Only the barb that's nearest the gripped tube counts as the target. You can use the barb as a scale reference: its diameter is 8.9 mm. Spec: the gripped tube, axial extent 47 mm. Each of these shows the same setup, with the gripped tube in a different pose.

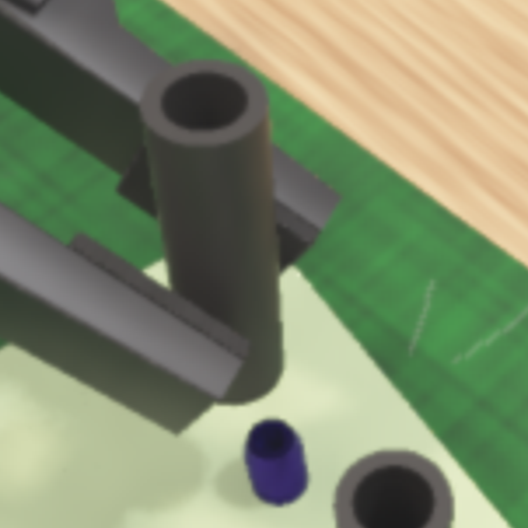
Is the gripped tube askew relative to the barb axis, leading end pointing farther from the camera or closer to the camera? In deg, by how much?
5 degrees closer
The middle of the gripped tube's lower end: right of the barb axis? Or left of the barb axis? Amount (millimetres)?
2.6 mm left
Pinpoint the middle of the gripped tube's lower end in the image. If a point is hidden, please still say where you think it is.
[234, 366]
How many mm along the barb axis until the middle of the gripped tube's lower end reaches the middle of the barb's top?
16.0 mm

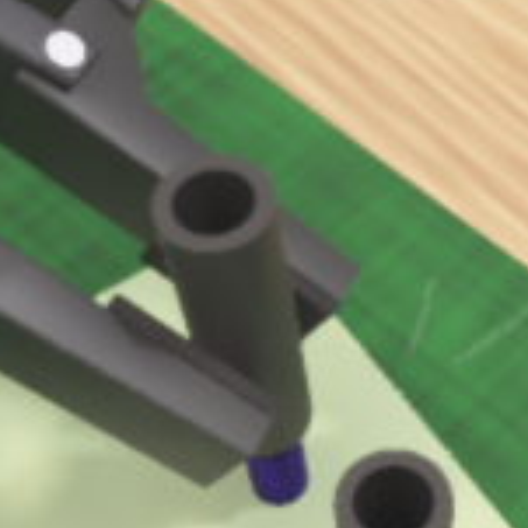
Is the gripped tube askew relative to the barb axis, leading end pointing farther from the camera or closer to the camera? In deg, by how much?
0 degrees
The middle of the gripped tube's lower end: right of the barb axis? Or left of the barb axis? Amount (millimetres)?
0.1 mm left
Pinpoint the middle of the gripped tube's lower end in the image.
[264, 414]
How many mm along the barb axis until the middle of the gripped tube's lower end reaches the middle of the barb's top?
7.3 mm

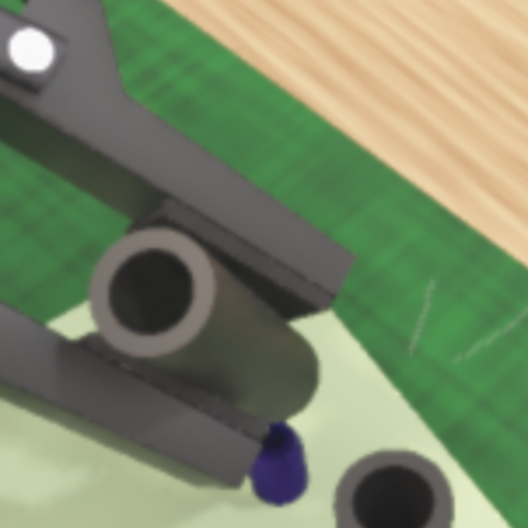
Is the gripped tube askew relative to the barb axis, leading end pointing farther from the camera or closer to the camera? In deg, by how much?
18 degrees farther
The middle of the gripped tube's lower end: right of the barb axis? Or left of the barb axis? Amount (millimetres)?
2.1 mm right
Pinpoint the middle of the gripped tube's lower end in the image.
[272, 374]
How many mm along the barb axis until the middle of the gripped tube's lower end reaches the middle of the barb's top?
12.2 mm

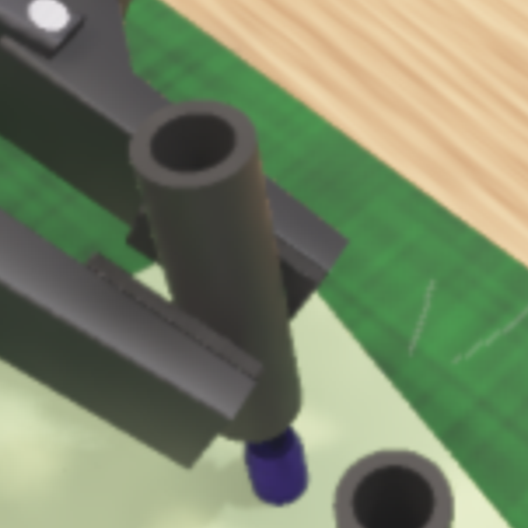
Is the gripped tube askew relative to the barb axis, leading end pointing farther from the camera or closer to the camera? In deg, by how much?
7 degrees closer
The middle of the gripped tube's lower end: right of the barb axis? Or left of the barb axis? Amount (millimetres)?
1.3 mm left
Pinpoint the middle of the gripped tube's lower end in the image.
[252, 402]
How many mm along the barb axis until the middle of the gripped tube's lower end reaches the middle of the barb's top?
13.6 mm

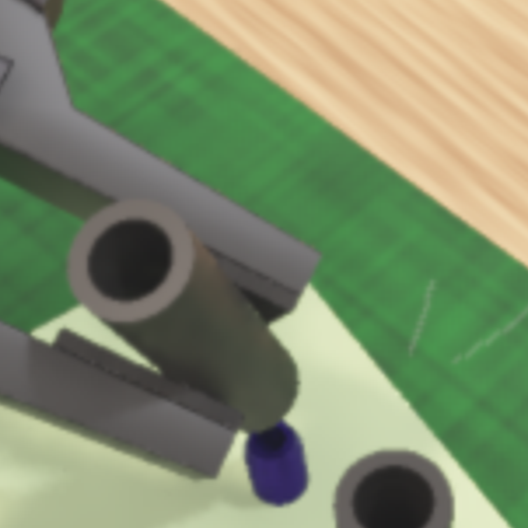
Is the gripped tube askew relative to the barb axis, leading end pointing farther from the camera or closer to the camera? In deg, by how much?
12 degrees farther
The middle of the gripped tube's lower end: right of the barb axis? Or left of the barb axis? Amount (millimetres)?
0.9 mm left
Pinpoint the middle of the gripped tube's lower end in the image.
[251, 385]
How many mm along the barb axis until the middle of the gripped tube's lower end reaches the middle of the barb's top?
12.1 mm
